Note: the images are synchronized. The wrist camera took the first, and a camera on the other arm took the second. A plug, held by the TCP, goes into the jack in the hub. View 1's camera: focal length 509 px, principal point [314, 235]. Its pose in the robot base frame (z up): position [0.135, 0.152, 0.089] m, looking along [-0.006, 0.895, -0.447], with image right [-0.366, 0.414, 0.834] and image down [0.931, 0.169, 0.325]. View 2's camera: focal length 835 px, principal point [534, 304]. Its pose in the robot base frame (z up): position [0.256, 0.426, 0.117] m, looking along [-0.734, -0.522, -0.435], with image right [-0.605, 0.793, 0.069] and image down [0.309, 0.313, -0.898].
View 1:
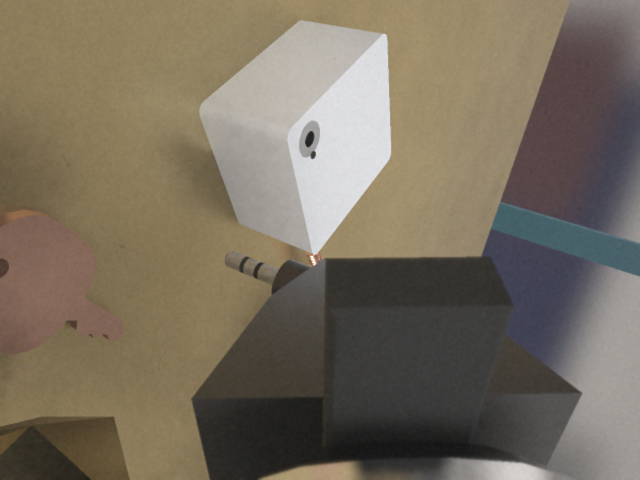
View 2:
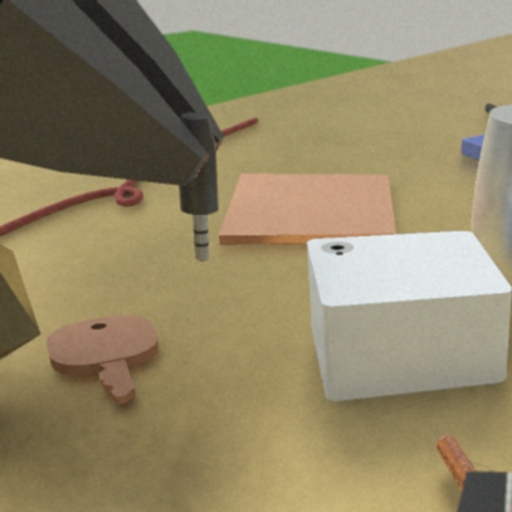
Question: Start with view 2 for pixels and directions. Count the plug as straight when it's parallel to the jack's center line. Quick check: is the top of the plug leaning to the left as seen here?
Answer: No.

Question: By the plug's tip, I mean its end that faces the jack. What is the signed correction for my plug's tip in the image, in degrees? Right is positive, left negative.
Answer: 3.0°

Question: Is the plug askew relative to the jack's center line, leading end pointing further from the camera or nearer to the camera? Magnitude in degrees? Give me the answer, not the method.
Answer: further, 1.5 deg

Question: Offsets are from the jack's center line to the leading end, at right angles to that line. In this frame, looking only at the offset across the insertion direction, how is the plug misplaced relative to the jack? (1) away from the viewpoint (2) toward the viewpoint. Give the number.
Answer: 2
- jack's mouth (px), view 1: [309, 139]
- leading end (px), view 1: [228, 258]
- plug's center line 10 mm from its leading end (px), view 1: [267, 274]
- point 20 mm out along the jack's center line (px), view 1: [385, 161]
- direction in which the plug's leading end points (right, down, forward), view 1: [-0.86, -0.31, 0.40]
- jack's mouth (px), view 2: [337, 247]
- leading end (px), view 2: [202, 259]
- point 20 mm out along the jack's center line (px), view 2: [335, 178]
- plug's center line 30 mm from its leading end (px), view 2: [196, 146]
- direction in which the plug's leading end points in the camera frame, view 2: [-0.13, 0.89, 0.44]
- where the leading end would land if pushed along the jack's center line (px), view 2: [202, 263]
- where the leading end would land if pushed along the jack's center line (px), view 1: [224, 256]
